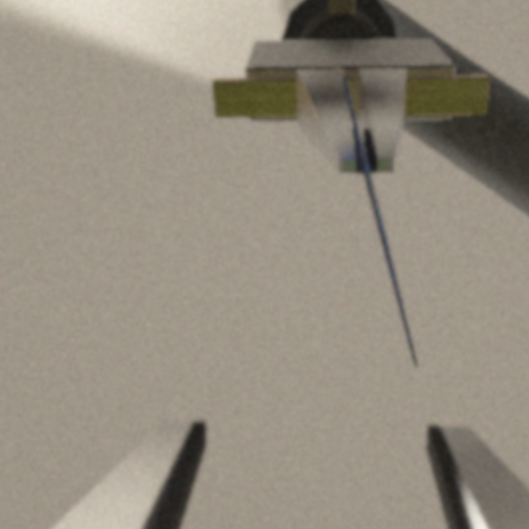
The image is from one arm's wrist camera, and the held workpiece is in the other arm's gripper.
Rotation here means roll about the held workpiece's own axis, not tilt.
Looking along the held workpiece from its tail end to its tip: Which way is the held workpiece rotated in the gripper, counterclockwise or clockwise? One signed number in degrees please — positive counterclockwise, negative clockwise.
-15

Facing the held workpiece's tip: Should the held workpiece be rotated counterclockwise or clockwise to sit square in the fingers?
clockwise
